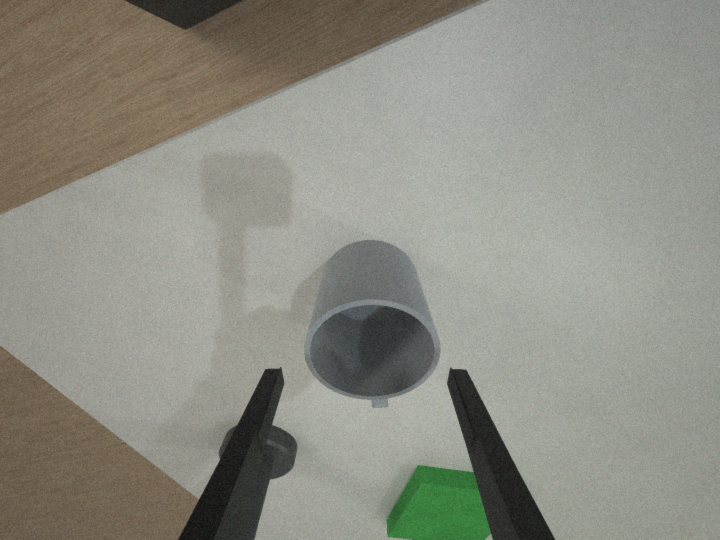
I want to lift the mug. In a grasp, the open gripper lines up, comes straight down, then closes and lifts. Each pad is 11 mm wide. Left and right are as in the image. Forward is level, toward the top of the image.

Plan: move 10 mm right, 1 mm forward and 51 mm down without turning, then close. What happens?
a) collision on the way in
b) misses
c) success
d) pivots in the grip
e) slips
a

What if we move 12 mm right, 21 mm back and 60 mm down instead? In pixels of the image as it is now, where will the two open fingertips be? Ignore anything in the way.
[323, 328] and [438, 328]

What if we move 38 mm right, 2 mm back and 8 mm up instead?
[359, 392] and [533, 393]

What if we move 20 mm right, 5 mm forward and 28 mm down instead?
[328, 330] and [472, 330]

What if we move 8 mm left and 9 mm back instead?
[270, 386] and [431, 386]

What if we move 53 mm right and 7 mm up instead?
[390, 387] and [564, 388]

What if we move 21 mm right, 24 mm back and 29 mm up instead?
[320, 464] and [505, 466]

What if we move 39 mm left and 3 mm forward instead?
[205, 370] and [371, 370]

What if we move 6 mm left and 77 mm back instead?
[289, 458] and [419, 459]
